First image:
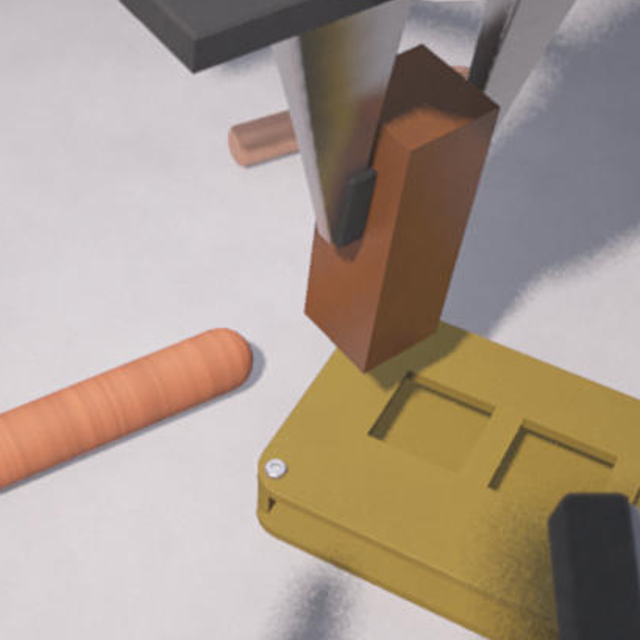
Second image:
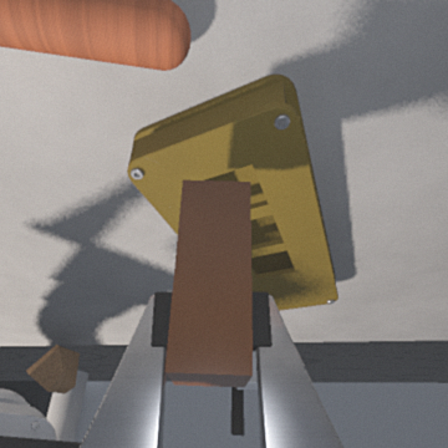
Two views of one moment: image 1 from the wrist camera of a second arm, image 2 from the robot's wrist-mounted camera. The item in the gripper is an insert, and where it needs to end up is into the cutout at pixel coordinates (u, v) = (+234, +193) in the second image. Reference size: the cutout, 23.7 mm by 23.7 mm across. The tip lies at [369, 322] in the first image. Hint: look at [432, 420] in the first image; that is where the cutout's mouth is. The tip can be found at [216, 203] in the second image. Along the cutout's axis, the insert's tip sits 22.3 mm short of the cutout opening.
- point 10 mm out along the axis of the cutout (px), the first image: [438, 393]
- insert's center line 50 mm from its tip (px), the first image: [406, 144]
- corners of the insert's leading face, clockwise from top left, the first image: [303, 312], [375, 274], [436, 332], [363, 374]
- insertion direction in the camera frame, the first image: [-0.02, 0.56, 0.83]
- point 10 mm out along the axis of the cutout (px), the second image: [233, 211]
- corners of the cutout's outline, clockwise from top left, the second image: [197, 182], [252, 164], [268, 204], [219, 217]
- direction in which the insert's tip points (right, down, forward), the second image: [0.04, -0.92, 0.39]
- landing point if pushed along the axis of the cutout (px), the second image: [218, 158]
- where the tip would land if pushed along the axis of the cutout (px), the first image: [360, 387]
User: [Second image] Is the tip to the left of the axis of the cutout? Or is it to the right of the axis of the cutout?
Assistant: left
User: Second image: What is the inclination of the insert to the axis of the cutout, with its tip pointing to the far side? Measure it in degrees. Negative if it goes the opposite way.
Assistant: -3
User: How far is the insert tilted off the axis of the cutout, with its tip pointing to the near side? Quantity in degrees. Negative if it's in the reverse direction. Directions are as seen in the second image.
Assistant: +3
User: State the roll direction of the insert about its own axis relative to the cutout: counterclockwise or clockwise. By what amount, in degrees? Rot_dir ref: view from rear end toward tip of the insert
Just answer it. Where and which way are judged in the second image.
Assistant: clockwise, 24 degrees
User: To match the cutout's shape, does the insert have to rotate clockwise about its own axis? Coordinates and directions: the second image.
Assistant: no
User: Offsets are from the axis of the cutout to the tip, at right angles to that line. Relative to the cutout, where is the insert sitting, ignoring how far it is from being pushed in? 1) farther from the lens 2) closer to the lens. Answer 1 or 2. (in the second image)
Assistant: 2
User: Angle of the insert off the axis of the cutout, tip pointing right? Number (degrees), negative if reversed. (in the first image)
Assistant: -3
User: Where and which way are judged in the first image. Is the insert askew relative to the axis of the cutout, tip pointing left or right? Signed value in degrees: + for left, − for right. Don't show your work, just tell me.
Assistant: +3
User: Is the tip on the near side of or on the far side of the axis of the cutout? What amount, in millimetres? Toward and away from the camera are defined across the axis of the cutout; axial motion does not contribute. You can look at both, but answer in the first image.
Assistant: far side, 7 mm
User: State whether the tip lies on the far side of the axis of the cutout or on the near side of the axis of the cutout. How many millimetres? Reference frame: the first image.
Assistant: far side, 7 mm
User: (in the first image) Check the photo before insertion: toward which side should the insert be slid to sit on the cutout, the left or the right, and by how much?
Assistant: The right, 19 mm
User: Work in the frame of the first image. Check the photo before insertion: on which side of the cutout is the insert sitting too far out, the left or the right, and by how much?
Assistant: The left, 19 mm
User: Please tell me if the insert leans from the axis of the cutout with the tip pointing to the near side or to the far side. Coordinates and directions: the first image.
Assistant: far side
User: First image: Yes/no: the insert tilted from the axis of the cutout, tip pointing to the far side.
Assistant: yes
